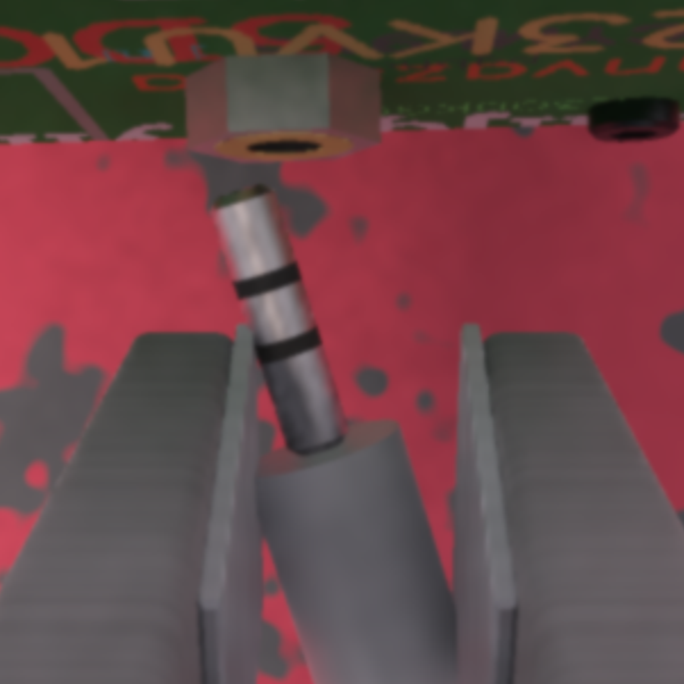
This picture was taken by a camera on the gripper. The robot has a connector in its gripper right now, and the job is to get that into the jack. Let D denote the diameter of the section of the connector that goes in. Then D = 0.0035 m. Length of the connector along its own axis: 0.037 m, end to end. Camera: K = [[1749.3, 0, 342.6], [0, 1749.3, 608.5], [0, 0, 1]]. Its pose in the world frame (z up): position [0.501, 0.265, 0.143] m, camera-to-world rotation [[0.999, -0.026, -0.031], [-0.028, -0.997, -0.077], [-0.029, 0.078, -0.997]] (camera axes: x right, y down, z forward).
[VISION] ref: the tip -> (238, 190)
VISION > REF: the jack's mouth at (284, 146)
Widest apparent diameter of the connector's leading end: 47 px
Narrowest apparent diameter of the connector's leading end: 2 px
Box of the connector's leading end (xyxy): [216, 183, 261, 198]
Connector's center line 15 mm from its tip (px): (326, 465)
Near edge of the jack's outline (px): (284, 139)
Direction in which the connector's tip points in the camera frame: [-0.30, -0.91, -0.27]
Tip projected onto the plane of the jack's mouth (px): (237, 149)
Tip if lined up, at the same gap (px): (285, 187)
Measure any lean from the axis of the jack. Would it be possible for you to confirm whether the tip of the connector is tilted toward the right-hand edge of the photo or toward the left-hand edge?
It is tilted toward the left-hand edge.
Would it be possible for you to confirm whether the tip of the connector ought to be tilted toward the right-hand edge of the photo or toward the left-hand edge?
It ought to be tilted toward the right-hand edge.
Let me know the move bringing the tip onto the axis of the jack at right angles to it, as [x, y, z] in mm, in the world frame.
[2.4, 0.0, 0.4]
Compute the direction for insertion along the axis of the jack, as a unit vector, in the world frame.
[0.00, 1.00, 0.00]
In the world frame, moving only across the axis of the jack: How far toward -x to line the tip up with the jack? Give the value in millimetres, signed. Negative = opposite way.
-2
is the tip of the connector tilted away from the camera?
no
